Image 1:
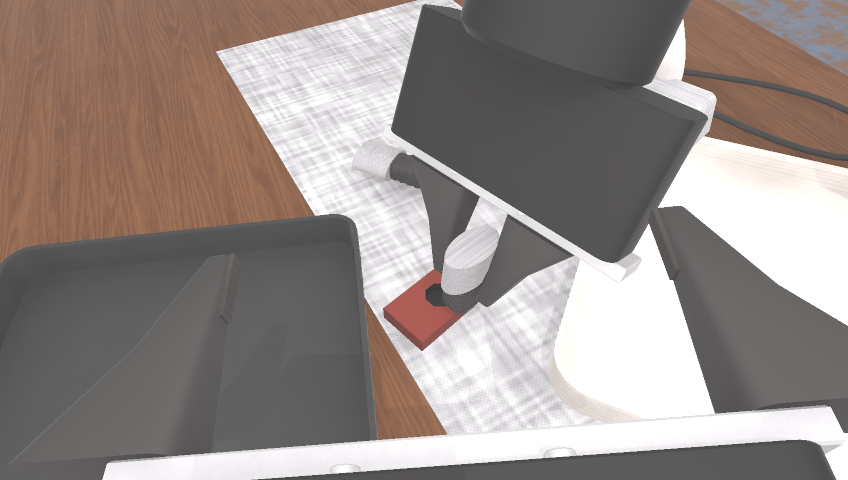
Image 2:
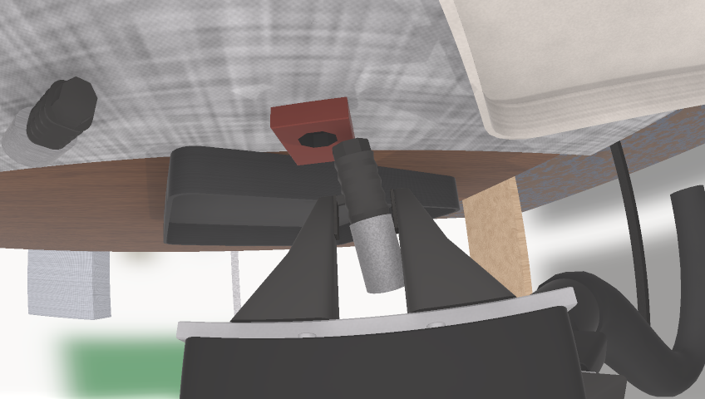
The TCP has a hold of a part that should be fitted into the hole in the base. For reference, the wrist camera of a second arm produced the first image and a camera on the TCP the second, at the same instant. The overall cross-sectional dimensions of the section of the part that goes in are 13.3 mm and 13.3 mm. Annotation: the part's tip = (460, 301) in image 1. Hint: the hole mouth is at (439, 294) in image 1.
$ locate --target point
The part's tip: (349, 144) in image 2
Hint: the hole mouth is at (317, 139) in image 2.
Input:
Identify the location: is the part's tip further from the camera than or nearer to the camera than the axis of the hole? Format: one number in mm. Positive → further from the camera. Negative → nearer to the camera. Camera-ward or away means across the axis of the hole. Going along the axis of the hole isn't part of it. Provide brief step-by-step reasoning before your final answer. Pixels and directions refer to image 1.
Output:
Image 1: tip at (460, 301), hole at (439, 294)
Image 2: tip at (349, 144), hole at (317, 139)
Let g be the gap along the axis, d the offset away from image 1's camera, and s the offset to the right in image 1
s ≈ 10.3 mm
In image 1 it looks -2.6 mm out along the axis: 0.59 g + 0.8 d - 0.03 s = -2.6
In image 2 it looks 2.4 mm out along the axis: 0.91 g - 0.26 d - 0.31 s = 2.4
Solving: g = 4.4 mm, d = -6.1 mm
=> -6.1

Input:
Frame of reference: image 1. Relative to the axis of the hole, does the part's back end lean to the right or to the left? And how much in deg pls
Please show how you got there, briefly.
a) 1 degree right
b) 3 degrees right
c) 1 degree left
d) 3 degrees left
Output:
Tip at (460, 301)
50 mm back along its center line: (471, 249)
If it were straight, that would be at (466, 230)
The difference has a component of 6.1 px to the right
At about 2.45 px/mm, that's 6.1 / 2.45 = 2.5 mm
Its back end leans asin(2.5 / 50) = 3° that way, so its tip points to the left
=> b

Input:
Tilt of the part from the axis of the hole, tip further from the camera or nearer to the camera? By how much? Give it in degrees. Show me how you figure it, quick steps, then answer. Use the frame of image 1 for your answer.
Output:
If it were straight, the part would be seen about 36° from end-on
It's seen about 25° from end-on
Its back end leans 36 - 25 = 11° nearer to the camera, so its tip points further from the camera
=> further, 11 degrees

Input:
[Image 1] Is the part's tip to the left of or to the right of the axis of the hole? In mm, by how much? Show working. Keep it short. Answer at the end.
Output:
Tip at (460, 301), hole at (439, 294)
Gap along the axis ≈ 4.3 mm
Pushed straight in, it lands at (460, 306)
Its miss has a component of 20.9 px to the right
Scale that way ≈ 2.03 px/mm
Offset = 20.9 / 2.03 = 10.3 mm
=> right, 10.3 mm
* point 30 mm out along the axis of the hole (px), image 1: (441, 255)
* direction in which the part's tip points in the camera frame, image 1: [-0.03, 0.51, 0.86]
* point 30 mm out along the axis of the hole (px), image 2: (322, 218)
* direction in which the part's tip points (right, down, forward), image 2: [-0.25, -0.96, 0.13]
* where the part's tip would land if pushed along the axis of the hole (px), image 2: (348, 134)
